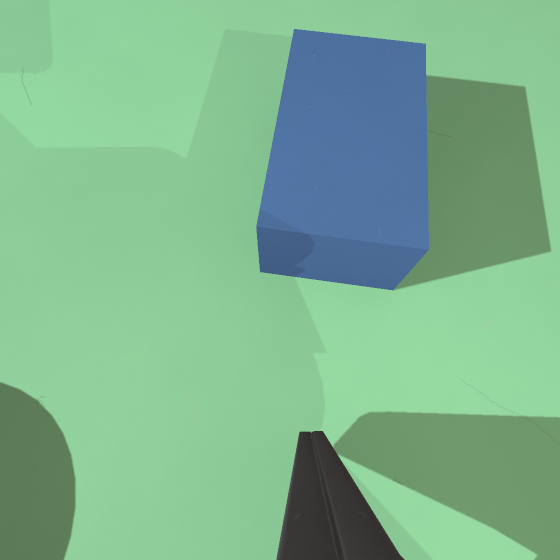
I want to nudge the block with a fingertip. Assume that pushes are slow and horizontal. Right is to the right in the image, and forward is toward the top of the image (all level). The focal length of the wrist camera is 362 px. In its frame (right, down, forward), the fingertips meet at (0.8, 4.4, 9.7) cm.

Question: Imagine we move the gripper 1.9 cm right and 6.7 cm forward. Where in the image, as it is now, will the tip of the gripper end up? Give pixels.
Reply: (360, 226)

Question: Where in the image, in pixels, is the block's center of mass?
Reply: (342, 157)

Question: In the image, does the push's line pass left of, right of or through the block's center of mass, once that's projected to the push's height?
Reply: Right of it

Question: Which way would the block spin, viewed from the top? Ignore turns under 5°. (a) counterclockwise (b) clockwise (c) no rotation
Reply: a

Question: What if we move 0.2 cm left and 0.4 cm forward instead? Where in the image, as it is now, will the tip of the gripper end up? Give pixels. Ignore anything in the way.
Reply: (304, 426)

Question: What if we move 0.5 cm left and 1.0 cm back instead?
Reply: (290, 488)

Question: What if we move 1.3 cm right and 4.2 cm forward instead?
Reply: (348, 296)
